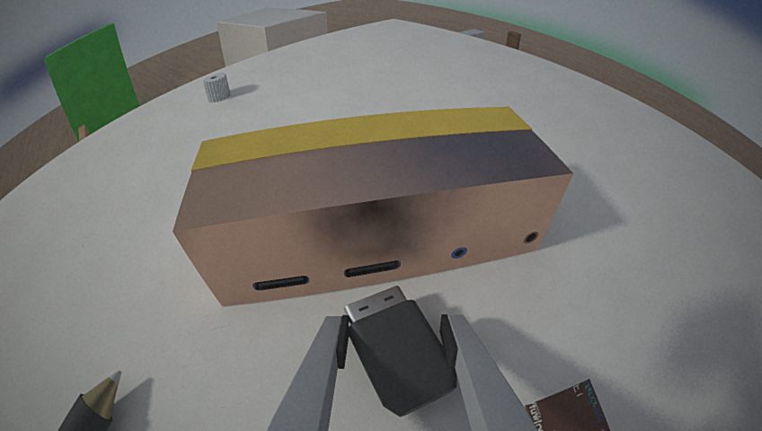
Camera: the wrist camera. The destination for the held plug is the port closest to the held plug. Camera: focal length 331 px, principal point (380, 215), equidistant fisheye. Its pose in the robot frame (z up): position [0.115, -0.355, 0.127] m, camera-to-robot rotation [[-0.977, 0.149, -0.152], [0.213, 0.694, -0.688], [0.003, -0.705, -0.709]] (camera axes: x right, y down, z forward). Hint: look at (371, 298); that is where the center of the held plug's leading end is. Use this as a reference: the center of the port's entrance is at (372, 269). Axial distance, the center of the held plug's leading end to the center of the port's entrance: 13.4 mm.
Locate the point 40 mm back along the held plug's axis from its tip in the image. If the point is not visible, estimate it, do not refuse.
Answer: (419, 385)
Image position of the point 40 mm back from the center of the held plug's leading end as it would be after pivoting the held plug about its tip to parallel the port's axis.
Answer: (395, 393)
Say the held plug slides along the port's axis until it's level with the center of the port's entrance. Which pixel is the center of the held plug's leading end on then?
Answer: (365, 272)
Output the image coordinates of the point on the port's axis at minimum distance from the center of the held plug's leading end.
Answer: (379, 295)
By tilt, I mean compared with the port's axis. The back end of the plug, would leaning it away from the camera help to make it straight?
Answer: No
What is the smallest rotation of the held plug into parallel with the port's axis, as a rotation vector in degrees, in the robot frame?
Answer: [2, 0, -13]
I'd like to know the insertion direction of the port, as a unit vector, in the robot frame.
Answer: [0.00, -1.00, 0.00]
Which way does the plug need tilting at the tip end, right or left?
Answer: Right
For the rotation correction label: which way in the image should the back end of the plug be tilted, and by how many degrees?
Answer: Left, 12.7°
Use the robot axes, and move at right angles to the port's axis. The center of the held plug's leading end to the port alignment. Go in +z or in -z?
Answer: +z
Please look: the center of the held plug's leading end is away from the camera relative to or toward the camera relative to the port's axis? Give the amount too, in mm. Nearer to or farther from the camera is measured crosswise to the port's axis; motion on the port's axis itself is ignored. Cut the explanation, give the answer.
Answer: away, 1.1 mm
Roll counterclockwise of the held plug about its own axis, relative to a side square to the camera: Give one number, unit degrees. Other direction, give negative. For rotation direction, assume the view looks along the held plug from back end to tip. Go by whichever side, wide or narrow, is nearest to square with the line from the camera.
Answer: -12.3
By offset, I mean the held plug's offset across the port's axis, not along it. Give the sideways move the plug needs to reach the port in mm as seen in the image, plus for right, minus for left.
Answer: +3.2 mm
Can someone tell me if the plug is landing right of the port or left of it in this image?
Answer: It's landing left of it.
